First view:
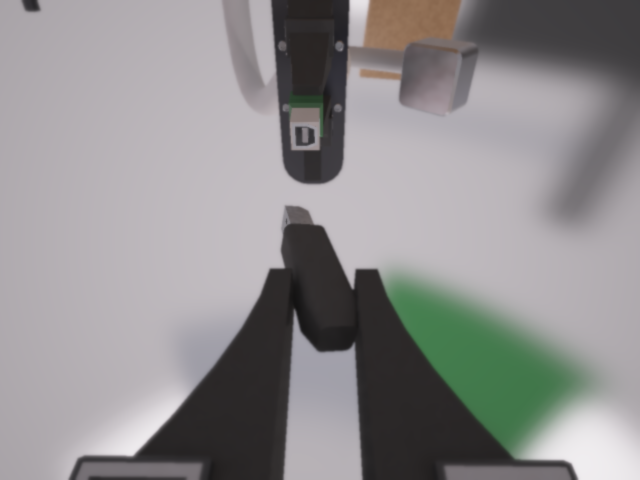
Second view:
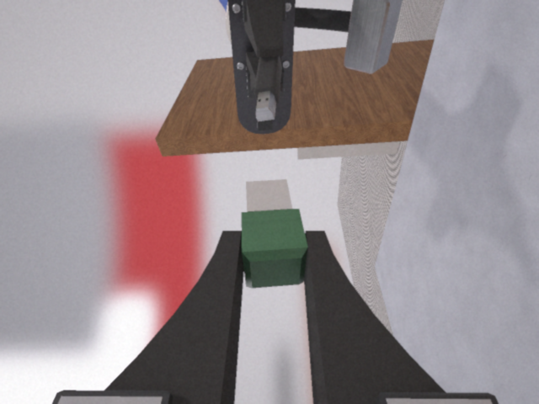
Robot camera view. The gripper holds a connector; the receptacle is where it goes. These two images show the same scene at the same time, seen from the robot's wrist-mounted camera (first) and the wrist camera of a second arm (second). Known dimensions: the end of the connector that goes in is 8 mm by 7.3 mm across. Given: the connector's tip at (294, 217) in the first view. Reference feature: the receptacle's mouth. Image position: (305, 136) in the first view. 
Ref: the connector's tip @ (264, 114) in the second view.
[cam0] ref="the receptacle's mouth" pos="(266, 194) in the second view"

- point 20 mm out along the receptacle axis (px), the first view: (302, 162)
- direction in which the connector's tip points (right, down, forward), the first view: [-0.23, -0.54, 0.81]
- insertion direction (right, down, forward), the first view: [0.01, -0.69, 0.72]
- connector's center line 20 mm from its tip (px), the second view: (267, 87)
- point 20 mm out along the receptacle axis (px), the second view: (262, 158)
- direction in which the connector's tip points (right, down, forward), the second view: [-0.08, 0.83, -0.55]
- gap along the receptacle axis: 55.9 mm
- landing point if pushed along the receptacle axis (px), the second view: (276, 195)
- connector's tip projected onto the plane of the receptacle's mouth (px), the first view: (303, 129)
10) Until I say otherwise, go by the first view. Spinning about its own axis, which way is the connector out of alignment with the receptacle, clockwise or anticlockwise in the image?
It's out clockwise.
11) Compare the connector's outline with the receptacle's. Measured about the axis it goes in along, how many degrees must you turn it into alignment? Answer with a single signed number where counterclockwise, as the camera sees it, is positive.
+13 degrees
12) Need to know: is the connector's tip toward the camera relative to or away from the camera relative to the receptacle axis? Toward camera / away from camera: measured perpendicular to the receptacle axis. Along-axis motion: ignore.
toward
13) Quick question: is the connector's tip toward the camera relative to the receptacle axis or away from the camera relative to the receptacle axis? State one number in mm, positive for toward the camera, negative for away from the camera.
3.0
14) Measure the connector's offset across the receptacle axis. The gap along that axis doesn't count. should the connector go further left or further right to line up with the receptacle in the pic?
further right
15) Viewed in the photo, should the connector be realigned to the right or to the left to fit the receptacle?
Right
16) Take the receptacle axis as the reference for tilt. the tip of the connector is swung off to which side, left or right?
left
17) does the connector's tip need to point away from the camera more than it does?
no
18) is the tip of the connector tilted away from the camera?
yes
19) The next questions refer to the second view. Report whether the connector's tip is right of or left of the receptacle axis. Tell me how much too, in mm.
right, 3.0 mm
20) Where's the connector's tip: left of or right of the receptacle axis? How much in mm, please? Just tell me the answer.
right, 3.0 mm
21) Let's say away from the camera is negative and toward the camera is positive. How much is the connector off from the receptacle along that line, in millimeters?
-1.0 mm
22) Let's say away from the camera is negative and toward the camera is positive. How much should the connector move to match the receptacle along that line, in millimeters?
+1.0 mm
